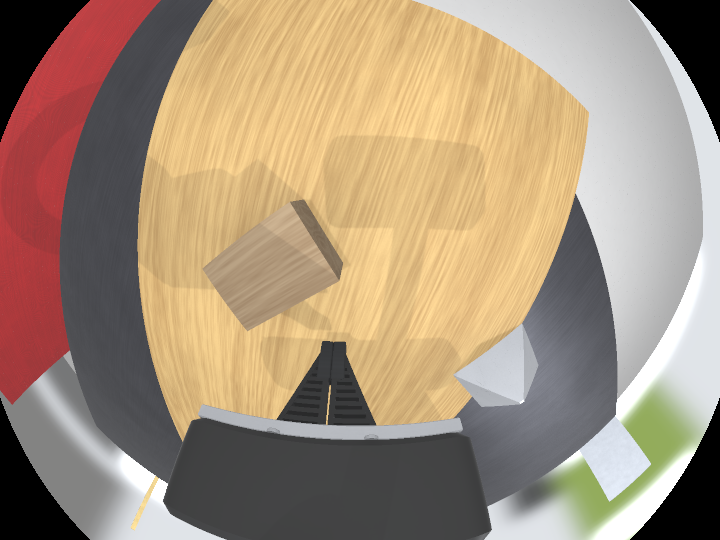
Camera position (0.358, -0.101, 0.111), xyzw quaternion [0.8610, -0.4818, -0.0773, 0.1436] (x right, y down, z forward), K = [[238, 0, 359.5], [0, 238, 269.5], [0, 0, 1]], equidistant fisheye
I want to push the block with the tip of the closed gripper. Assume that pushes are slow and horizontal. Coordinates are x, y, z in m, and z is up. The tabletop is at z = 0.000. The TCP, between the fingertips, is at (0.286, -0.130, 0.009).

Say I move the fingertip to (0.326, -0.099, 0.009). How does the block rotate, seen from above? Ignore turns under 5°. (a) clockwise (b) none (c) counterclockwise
c

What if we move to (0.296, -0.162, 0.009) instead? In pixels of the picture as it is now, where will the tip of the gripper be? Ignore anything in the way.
(394, 356)
